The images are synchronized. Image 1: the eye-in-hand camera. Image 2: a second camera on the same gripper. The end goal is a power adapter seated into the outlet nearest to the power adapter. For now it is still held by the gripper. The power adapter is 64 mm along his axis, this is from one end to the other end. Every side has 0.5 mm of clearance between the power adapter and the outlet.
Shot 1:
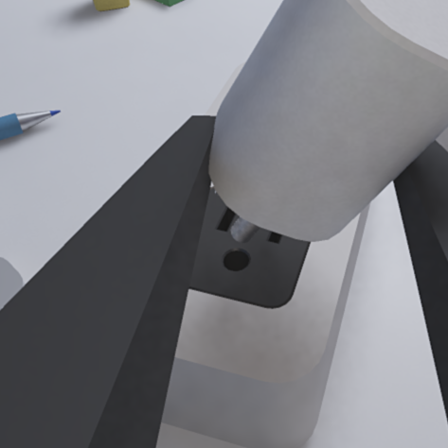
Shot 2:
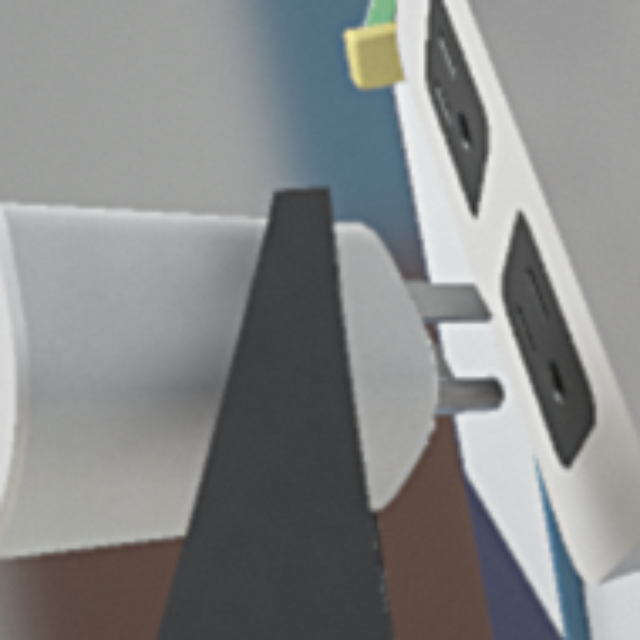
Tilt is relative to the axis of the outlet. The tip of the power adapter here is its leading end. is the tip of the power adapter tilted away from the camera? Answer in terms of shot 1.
yes

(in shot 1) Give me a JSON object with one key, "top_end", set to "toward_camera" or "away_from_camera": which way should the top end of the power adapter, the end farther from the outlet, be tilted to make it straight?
{"top_end": "away_from_camera"}

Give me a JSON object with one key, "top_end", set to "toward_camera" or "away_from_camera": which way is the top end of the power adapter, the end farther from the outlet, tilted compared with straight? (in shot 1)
{"top_end": "toward_camera"}

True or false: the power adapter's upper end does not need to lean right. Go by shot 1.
true

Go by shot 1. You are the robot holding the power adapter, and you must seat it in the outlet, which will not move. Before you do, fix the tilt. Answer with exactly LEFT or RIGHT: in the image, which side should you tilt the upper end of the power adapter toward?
LEFT

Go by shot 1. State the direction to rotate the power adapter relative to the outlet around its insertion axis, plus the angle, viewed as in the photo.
clockwise, 15°

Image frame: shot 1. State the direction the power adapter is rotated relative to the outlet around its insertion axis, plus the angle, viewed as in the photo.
counterclockwise, 15°

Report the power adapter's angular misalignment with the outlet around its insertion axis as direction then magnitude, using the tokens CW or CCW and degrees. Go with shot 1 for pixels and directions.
CCW 15
